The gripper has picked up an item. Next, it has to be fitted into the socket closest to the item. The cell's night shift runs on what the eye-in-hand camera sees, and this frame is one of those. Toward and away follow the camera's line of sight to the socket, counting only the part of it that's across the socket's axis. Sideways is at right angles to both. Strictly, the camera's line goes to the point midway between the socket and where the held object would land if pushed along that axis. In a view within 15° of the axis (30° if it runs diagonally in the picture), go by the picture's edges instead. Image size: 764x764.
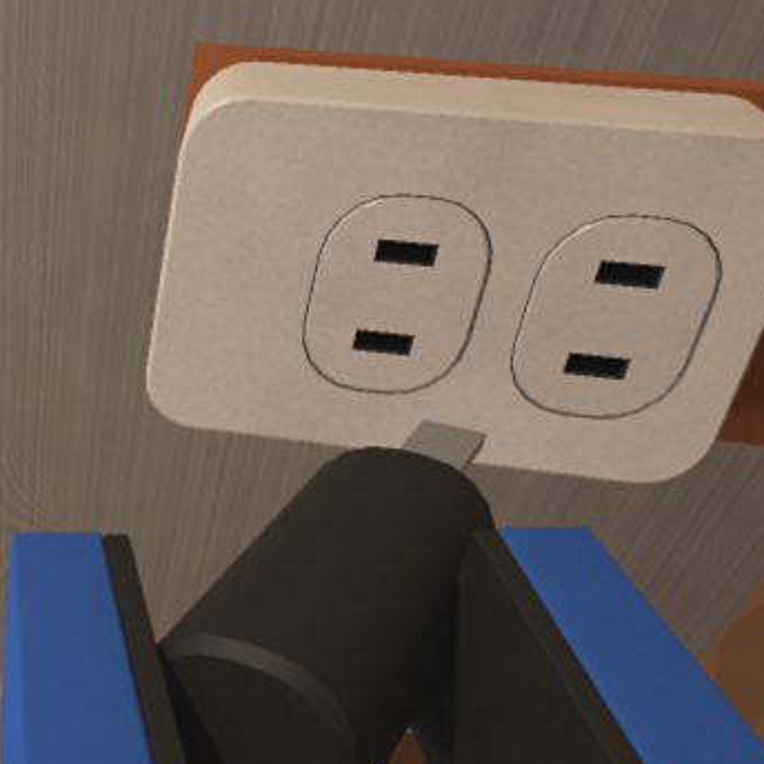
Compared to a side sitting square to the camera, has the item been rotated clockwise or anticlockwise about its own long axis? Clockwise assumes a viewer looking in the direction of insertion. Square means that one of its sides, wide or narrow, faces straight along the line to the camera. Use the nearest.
Anticlockwise
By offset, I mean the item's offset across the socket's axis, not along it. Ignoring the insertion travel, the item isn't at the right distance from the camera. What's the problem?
It's too far from the camera.
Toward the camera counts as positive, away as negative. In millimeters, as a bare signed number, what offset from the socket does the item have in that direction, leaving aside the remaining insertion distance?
-2
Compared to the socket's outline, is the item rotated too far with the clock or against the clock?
against
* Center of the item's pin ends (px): [440, 486]
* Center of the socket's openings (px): [394, 298]
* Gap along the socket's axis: 56 mm
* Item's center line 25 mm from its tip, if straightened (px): [463, 608]
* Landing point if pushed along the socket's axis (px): [406, 309]
